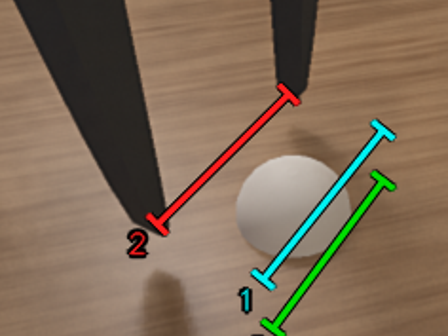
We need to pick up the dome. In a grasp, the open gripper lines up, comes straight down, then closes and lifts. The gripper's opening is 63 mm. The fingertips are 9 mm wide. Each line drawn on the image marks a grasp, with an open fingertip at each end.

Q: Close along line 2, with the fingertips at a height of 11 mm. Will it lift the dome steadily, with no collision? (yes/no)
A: no
